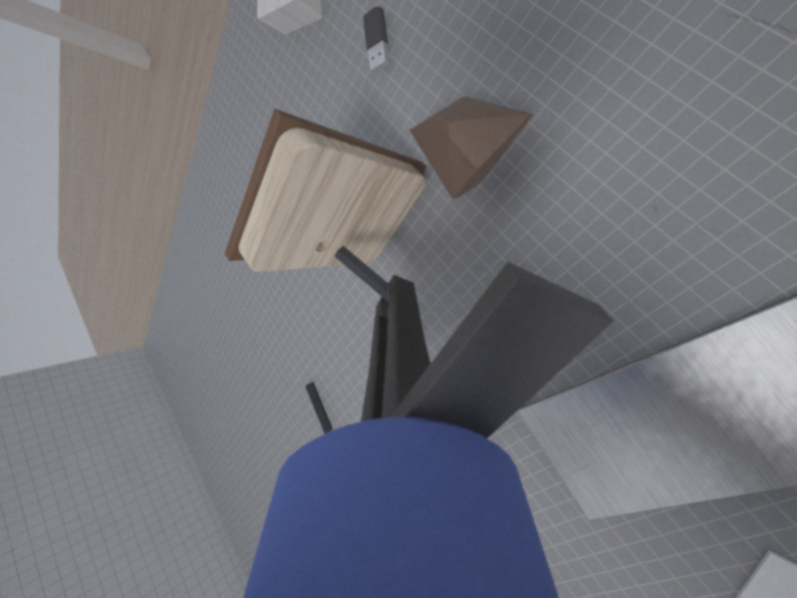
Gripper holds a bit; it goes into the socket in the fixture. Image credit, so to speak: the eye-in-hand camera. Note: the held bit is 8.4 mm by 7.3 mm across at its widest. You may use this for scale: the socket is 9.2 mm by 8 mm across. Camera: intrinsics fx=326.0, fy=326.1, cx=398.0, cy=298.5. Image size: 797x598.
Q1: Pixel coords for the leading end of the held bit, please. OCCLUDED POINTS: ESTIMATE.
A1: [339, 251]
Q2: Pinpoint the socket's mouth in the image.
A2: [322, 246]
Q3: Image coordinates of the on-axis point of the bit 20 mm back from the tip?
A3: [368, 276]
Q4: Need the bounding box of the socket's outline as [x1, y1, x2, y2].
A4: [315, 240, 329, 252]
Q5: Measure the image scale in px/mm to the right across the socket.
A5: 1.9
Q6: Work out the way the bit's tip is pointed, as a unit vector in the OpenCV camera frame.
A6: [-0.76, -0.64, 0.08]
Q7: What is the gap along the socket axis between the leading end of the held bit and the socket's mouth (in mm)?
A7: 9.9
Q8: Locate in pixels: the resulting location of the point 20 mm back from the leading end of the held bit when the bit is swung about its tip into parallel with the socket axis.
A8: [362, 278]
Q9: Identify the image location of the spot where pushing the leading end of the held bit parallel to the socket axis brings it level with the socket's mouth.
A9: [328, 238]
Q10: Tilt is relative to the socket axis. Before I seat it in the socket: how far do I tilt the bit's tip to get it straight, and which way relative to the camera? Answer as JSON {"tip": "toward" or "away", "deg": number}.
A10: {"tip": "away", "deg": 13}
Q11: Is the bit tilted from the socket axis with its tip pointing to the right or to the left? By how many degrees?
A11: 10° left
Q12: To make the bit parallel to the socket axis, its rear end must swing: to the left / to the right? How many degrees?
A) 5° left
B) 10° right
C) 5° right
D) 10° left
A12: D
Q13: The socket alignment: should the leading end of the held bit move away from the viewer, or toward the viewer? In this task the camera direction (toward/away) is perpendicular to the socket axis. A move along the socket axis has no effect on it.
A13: away
